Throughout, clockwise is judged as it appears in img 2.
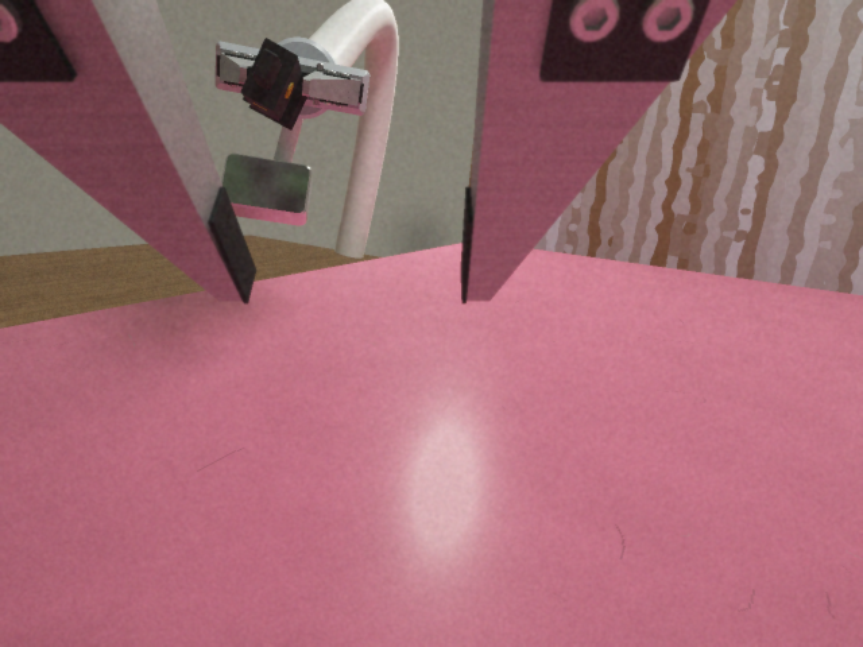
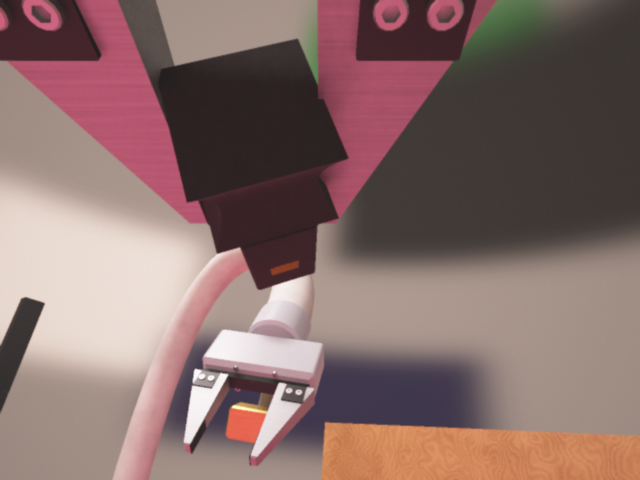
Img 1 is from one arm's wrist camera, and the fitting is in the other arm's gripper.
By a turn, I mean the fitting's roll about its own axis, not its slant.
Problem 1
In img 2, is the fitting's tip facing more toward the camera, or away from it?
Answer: Away
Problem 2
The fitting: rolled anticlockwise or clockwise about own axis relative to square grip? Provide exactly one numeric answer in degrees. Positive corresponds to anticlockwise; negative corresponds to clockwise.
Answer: 19
